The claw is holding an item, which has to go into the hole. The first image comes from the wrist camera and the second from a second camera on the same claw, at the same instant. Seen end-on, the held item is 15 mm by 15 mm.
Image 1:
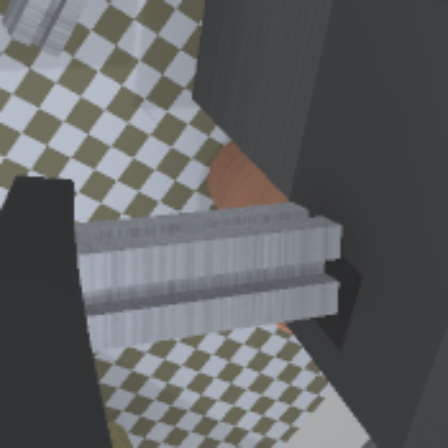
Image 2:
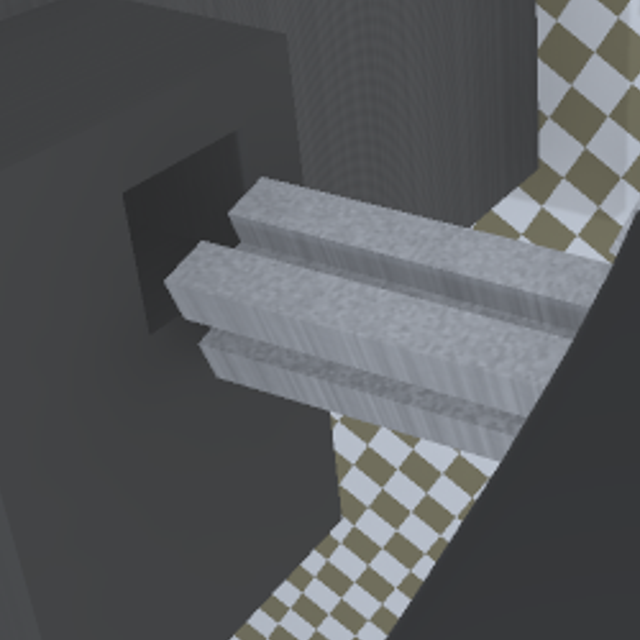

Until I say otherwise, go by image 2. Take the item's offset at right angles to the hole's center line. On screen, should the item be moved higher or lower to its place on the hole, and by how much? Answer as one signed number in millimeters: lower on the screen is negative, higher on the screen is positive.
+3.6 mm

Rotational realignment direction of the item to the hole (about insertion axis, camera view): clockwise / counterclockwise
clockwise

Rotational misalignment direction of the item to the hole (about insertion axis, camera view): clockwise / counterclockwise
counterclockwise

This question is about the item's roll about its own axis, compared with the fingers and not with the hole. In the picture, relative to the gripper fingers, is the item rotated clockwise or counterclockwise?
It's rotated counterclockwise.

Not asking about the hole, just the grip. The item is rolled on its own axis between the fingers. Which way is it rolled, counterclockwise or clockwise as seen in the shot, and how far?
Counterclockwise, 17°

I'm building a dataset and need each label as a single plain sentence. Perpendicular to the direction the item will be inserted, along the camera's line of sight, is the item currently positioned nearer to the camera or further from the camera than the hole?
It is positioned further from the camera.
